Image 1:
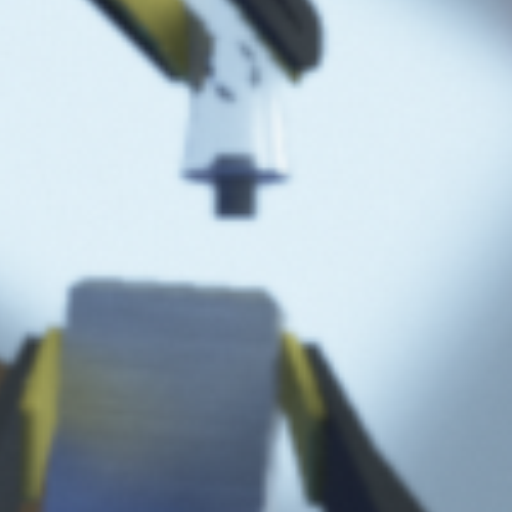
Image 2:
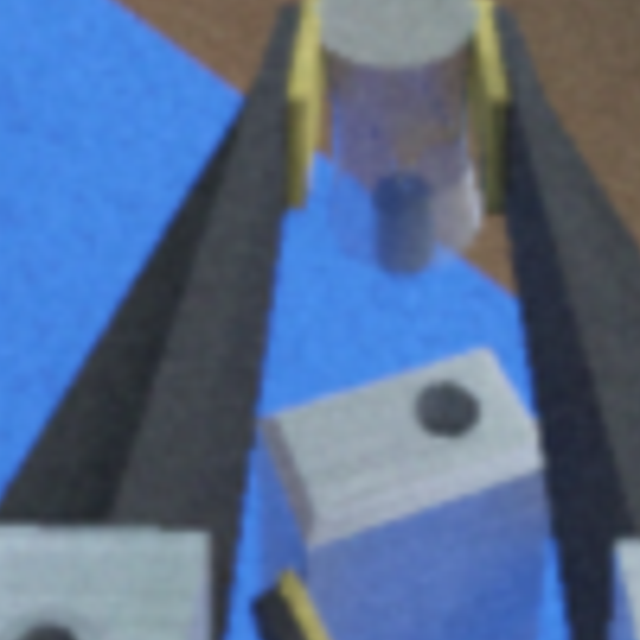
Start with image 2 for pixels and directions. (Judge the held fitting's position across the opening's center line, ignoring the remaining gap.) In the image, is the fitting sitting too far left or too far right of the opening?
Left

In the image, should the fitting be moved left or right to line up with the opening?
Right

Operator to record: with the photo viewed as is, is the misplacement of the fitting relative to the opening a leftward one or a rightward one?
Leftward

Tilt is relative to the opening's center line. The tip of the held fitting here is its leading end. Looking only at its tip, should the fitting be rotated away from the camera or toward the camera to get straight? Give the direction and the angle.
Toward the camera, 3°

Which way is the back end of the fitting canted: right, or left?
It's canted left.

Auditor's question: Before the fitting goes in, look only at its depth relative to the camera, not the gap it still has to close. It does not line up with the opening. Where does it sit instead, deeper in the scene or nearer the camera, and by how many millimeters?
Deeper in the scene, 9.8 mm

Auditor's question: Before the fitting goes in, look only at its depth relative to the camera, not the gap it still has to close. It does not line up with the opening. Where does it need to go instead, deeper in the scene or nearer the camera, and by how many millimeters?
Nearer the camera, 9.8 mm

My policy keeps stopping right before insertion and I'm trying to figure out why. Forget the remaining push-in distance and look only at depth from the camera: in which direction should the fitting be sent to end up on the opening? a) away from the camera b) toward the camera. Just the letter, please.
b
